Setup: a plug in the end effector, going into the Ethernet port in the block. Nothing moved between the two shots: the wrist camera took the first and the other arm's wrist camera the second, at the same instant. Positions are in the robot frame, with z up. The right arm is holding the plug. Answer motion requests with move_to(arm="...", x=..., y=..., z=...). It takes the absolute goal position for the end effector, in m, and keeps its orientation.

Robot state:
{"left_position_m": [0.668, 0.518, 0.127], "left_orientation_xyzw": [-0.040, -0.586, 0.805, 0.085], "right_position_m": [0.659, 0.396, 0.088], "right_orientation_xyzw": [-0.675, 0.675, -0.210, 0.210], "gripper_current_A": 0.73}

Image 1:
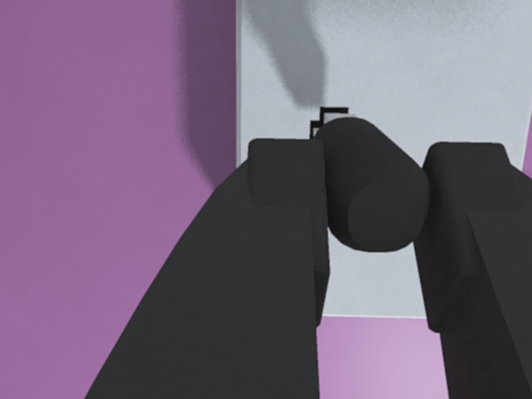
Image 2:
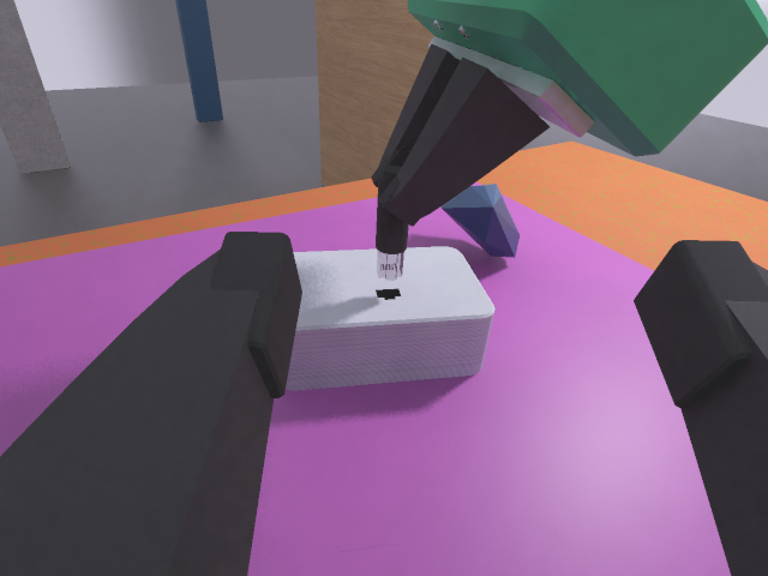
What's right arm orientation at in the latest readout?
[-0.675, 0.675, -0.210, 0.210]
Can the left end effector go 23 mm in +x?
move_to(arm="left", x=0.691, y=0.518, z=0.127)
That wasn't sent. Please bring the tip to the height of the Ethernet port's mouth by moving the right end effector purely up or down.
move_to(arm="right", x=0.659, y=0.396, z=0.077)
